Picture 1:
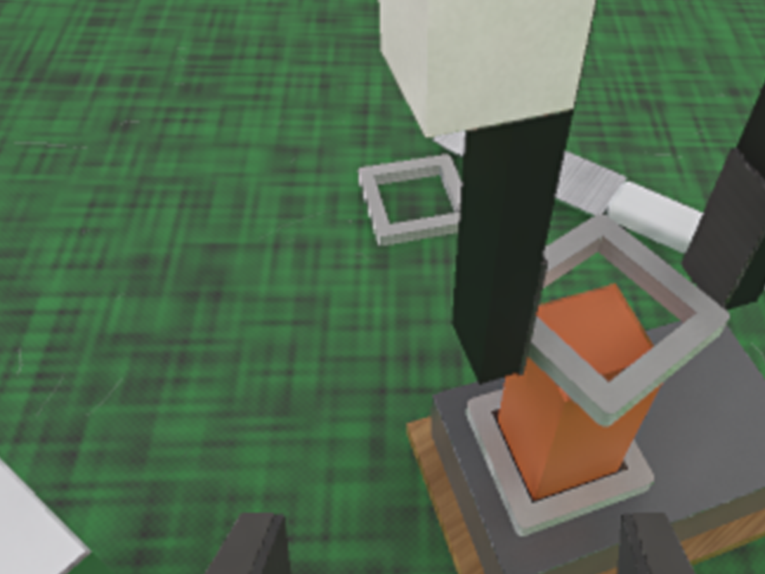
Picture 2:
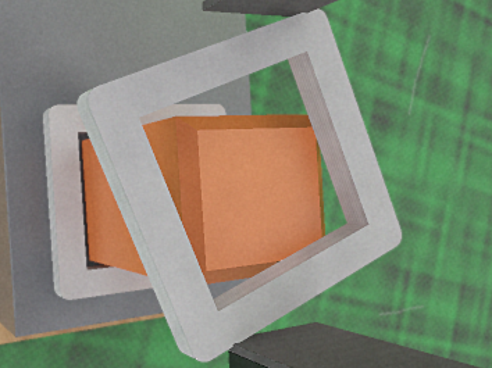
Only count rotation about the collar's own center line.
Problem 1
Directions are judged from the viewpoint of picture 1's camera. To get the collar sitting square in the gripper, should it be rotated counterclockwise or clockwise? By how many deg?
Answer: Clockwise, 20°

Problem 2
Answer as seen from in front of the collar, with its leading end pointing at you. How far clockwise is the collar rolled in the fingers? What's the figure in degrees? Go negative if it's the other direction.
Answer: 20

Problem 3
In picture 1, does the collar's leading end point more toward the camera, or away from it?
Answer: Away
